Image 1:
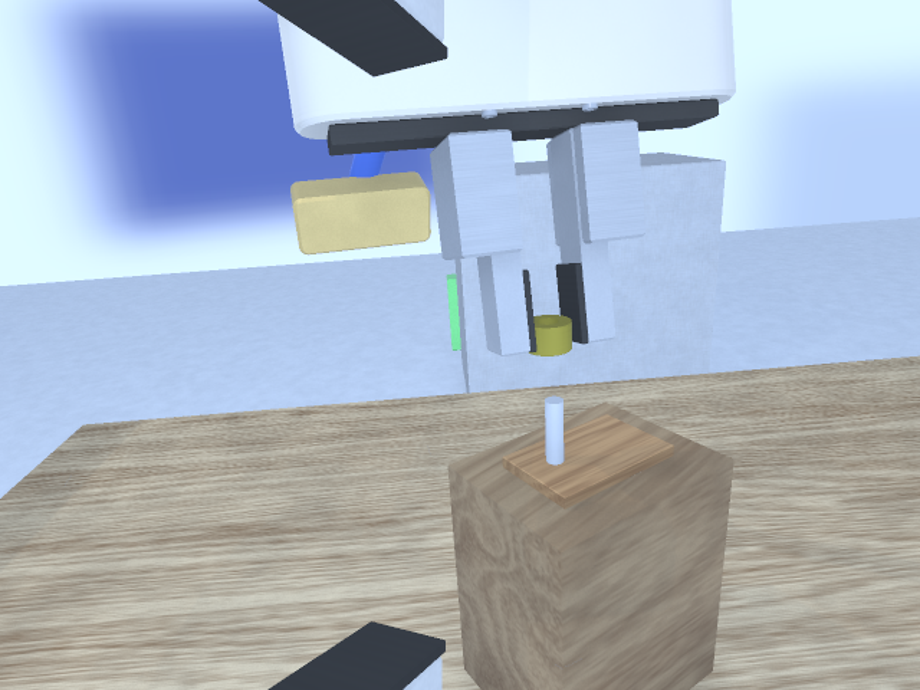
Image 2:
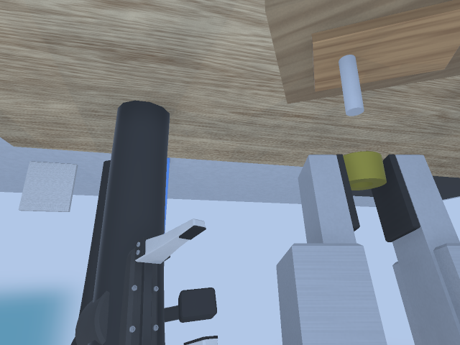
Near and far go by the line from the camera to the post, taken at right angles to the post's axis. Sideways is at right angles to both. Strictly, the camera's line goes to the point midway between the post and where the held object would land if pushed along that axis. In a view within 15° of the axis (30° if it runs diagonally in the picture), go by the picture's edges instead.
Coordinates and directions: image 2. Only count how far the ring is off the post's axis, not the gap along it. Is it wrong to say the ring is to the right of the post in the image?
Yes
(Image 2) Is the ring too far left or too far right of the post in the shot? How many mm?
Left, 1.7 mm
